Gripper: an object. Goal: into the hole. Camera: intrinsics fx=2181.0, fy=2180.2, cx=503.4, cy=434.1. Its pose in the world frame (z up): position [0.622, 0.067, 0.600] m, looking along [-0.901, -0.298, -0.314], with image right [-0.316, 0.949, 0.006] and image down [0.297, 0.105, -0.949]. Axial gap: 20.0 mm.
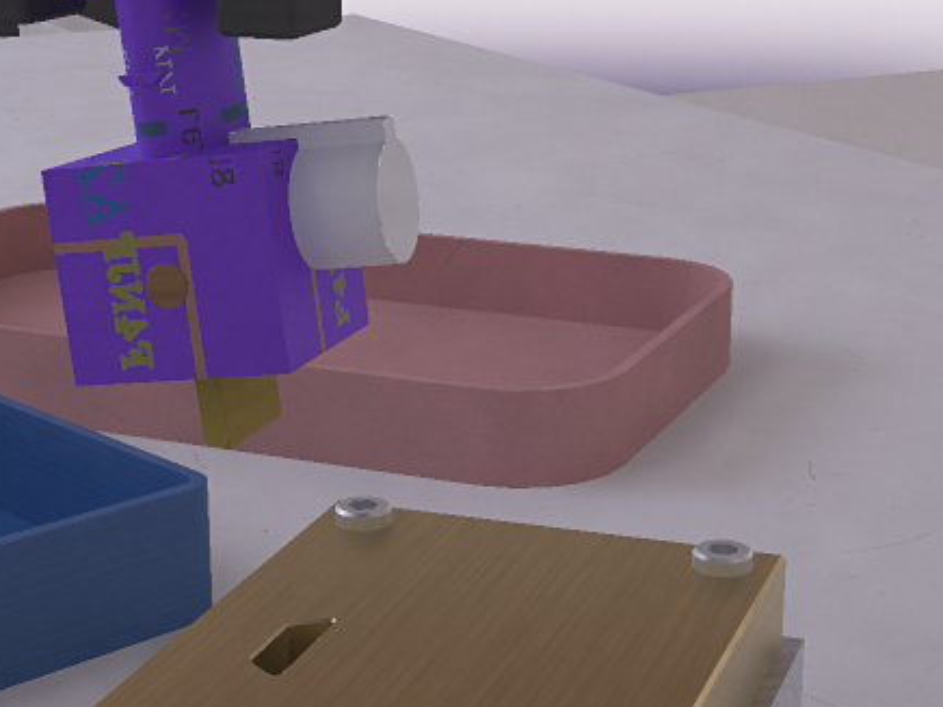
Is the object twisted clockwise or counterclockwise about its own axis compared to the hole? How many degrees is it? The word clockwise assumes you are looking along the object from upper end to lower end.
Counterclockwise, 3°
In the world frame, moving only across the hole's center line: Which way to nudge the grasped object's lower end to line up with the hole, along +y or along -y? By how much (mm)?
+y, 4.5 mm
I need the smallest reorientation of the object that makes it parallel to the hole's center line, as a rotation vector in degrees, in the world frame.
[-8, 3, 0]
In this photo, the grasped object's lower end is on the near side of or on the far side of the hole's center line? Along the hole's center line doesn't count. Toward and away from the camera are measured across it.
Far side
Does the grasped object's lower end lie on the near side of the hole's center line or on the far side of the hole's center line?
Far side
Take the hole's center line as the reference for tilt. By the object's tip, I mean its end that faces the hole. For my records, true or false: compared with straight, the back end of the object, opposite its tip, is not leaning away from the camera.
False
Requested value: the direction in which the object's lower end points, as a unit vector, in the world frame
[0.05, 0.14, -0.99]
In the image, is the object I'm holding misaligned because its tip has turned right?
Yes
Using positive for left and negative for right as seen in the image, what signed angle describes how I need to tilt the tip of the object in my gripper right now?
6°
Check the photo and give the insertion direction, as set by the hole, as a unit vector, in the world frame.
[0.00, 0.00, -1.00]
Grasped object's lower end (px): (239, 433)
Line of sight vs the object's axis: 78°
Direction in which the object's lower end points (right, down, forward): [0.11, 0.97, 0.23]
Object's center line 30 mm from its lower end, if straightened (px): (228, 105)
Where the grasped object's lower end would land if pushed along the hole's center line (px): (246, 634)
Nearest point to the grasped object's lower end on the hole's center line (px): (282, 440)
